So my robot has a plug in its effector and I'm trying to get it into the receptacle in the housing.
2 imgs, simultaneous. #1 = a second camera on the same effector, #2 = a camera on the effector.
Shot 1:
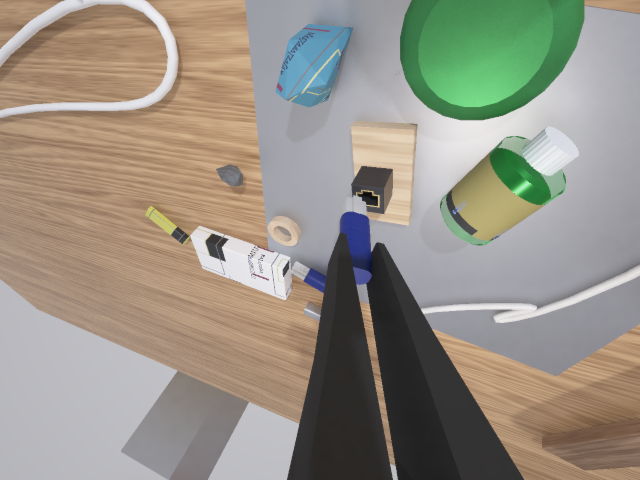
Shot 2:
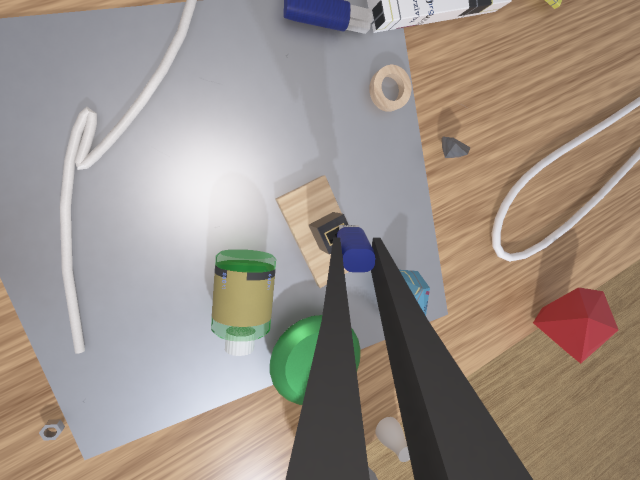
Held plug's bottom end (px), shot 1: (354, 203)
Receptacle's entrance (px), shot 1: (367, 199)
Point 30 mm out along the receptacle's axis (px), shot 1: (350, 234)
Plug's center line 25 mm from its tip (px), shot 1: (354, 233)
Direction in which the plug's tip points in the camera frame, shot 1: [0.07, -0.70, 0.71]
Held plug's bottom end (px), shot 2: (348, 230)
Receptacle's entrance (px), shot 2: (336, 234)
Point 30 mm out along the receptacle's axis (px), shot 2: (356, 241)
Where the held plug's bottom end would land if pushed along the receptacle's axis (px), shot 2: (345, 229)
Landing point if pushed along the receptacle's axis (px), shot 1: (356, 198)
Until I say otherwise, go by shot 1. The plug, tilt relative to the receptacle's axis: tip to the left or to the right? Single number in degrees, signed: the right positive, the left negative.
-17
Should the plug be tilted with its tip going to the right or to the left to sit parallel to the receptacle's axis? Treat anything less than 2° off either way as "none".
Right
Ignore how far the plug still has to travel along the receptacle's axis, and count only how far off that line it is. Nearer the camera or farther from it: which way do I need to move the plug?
Nearer the camera.
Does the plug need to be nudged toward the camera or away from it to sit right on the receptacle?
Toward it
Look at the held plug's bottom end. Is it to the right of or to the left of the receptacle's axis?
Left
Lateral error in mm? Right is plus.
-5.9 mm
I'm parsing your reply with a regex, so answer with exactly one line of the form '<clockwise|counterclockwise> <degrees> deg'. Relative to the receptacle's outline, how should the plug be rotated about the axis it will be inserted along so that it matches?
counterclockwise 24 deg
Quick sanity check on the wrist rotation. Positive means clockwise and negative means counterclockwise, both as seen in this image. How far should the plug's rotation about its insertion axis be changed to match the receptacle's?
-24°
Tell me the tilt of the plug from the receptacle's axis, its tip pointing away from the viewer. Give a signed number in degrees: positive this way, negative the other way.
+8
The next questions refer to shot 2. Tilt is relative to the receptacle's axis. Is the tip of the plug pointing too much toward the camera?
No
